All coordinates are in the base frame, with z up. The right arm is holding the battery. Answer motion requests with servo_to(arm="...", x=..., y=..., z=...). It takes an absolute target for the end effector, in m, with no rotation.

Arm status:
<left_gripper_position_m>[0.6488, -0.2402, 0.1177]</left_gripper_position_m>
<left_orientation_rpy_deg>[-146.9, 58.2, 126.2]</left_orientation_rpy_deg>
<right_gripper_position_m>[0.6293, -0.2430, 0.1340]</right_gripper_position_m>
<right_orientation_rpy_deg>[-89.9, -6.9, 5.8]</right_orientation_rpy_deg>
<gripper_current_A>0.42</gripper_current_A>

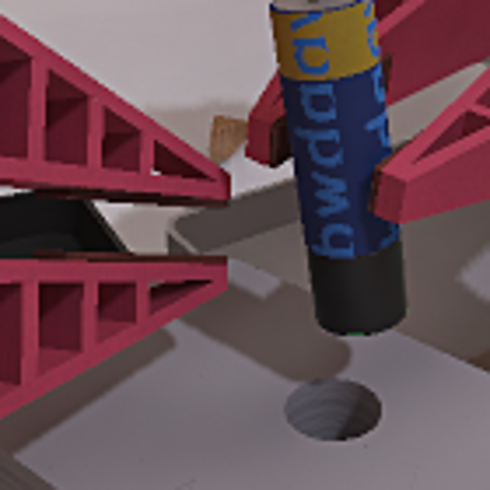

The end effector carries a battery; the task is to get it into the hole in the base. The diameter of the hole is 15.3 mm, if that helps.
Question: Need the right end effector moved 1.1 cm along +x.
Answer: servo_to(arm="right", x=0.6403, y=-0.2430, z=0.1340)

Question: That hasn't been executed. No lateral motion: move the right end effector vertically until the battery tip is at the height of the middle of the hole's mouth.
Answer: servo_to(arm="right", x=0.6293, y=-0.2430, z=0.1204)
